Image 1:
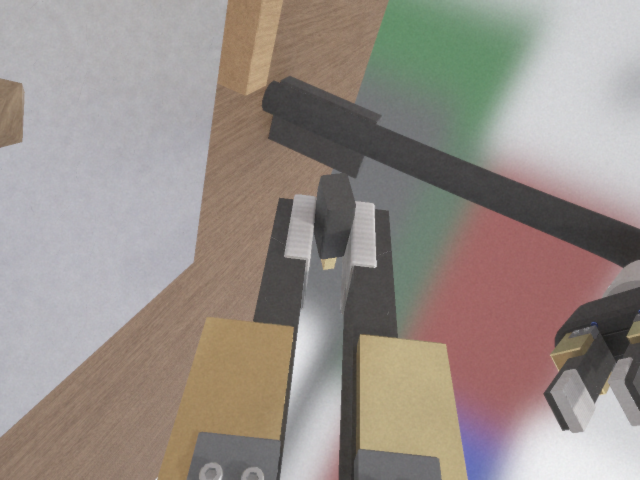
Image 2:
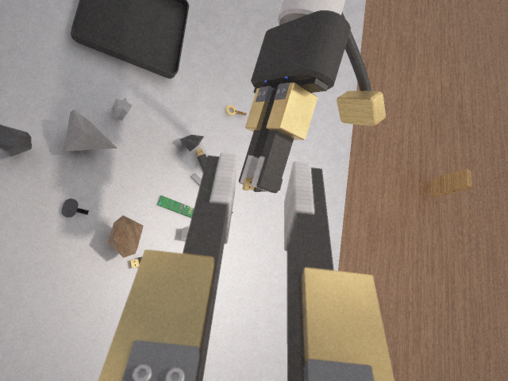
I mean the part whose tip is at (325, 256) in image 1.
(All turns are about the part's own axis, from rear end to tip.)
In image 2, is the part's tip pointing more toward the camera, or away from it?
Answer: toward

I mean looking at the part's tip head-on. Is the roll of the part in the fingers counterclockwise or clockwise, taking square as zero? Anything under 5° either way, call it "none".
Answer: clockwise
